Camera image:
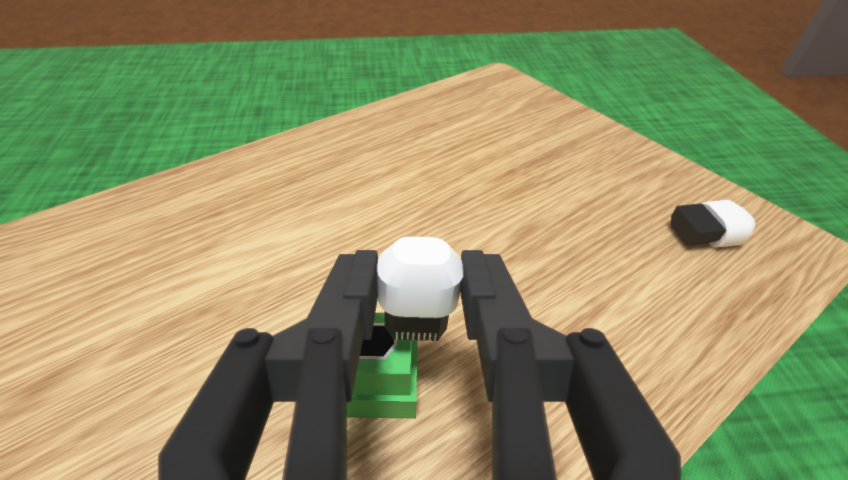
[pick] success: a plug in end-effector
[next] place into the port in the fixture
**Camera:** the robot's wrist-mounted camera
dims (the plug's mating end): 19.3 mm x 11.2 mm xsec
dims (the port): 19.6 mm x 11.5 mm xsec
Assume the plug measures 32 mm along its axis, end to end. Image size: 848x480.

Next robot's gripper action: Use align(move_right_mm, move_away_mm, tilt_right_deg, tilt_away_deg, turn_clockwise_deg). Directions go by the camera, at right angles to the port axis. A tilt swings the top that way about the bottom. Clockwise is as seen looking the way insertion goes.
align(-16.8, 1.8, -2, -3, 1)
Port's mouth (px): x=363, y=340
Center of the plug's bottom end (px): x=415, y=325
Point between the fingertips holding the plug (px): x=419, y=270
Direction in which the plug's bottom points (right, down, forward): [-0.05, 0.74, 0.67]
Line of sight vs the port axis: 32 degrees
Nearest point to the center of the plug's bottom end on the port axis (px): x=361, y=324
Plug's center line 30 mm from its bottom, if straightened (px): x=417, y=261
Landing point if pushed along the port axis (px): x=415, y=341
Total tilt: 4 degrees
